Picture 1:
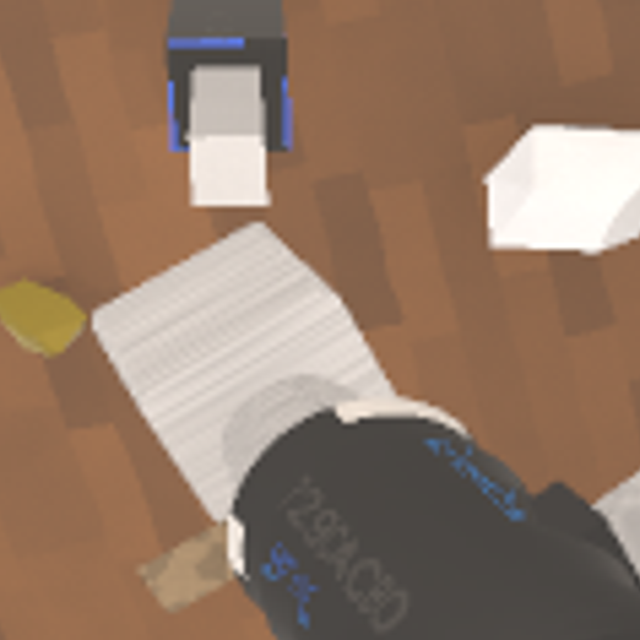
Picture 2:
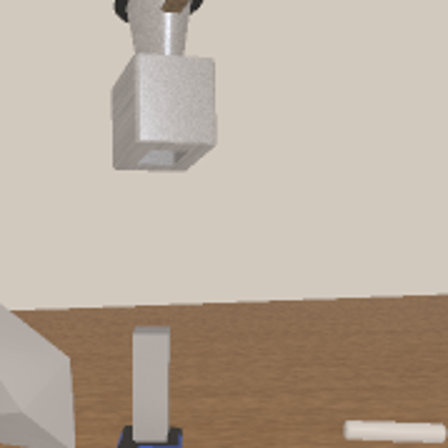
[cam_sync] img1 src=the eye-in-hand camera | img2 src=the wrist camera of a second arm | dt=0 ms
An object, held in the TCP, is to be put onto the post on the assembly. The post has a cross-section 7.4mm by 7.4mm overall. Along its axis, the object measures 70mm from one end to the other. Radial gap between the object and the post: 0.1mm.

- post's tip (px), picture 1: [228, 171]
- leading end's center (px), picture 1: [220, 344]
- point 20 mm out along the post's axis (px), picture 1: [228, 252]
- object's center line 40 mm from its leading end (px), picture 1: [432, 599]
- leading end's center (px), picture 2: [162, 157]
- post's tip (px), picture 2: [151, 330]
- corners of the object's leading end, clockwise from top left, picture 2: [136, 141], [218, 144], [185, 172], [111, 170]
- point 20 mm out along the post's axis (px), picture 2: [152, 232]
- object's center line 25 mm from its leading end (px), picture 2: [159, 27]
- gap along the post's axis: 34.1 mm
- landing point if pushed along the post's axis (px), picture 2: [160, 331]
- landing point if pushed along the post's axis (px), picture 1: [220, 189]

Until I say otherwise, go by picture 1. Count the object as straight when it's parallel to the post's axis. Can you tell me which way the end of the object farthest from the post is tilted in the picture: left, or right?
Right

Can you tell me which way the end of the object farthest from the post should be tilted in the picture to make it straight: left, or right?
Left

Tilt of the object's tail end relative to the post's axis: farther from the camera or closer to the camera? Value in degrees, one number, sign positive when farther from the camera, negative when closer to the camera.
-4

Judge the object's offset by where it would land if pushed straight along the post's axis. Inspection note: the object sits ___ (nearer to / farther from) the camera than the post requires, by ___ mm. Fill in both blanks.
Farther from, 1.9 mm

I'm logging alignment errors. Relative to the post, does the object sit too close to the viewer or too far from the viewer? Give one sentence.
It sits too far from the viewer.

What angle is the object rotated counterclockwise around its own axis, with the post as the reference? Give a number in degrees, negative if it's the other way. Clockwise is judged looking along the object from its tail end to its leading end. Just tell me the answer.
23

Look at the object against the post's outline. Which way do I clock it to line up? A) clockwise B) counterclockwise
A
